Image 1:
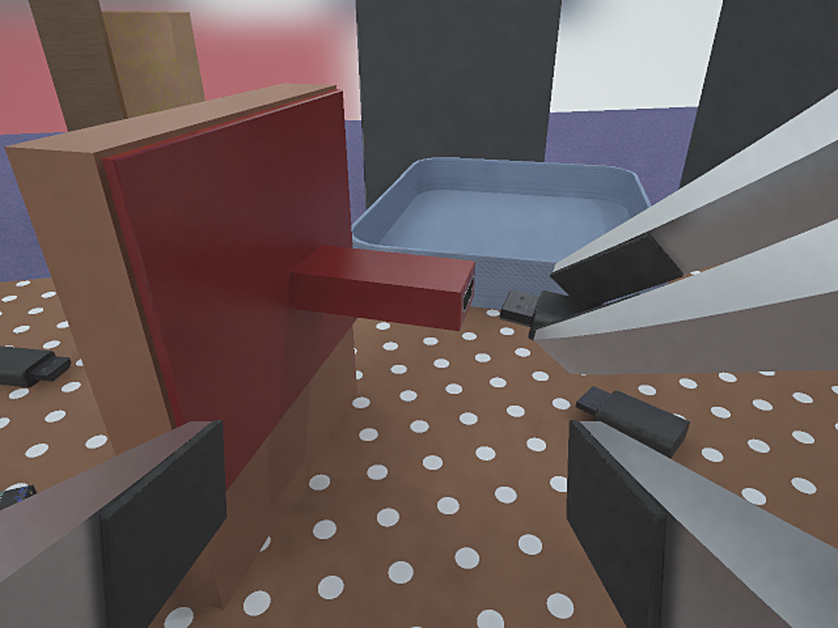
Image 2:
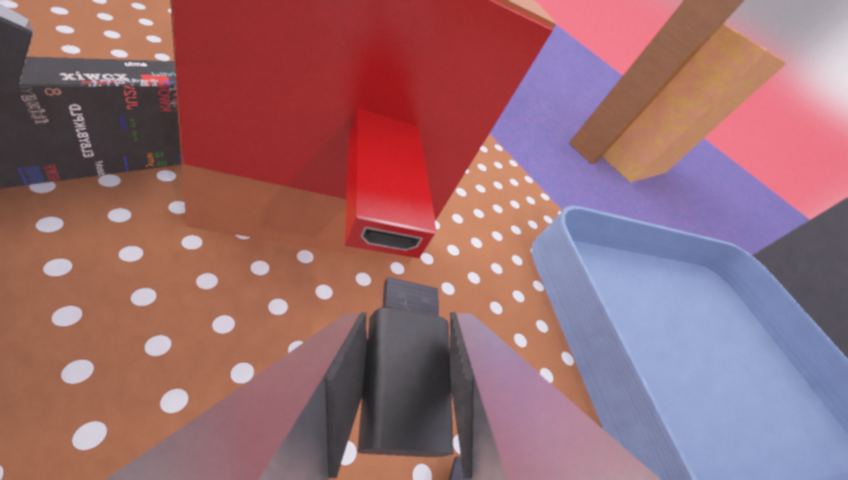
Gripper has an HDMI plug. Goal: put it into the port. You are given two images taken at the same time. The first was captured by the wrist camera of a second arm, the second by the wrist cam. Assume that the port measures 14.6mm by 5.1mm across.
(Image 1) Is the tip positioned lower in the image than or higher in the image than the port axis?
lower
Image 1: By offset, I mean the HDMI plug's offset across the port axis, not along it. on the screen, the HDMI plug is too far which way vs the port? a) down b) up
a
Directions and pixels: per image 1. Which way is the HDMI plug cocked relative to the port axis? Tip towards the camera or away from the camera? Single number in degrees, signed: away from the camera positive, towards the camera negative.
1
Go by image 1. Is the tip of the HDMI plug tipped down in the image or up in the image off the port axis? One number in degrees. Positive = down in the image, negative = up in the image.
-8
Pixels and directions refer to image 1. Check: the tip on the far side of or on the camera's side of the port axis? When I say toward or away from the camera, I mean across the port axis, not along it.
far side
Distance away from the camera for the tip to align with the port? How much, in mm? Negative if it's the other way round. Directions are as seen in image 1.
-8
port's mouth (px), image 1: (468, 294)
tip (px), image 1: (504, 305)
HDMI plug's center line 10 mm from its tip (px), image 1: (538, 314)
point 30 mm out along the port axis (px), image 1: (578, 308)
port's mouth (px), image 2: (390, 239)
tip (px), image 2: (410, 286)
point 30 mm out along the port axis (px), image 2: (398, 350)
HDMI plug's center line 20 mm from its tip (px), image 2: (408, 364)
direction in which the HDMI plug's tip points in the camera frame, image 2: [0.00, -0.81, 0.59]
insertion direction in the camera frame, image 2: [-0.11, -0.76, 0.64]
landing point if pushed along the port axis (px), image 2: (407, 256)
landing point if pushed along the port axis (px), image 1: (471, 301)
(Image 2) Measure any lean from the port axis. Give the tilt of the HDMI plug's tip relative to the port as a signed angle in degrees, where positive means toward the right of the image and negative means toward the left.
+6°
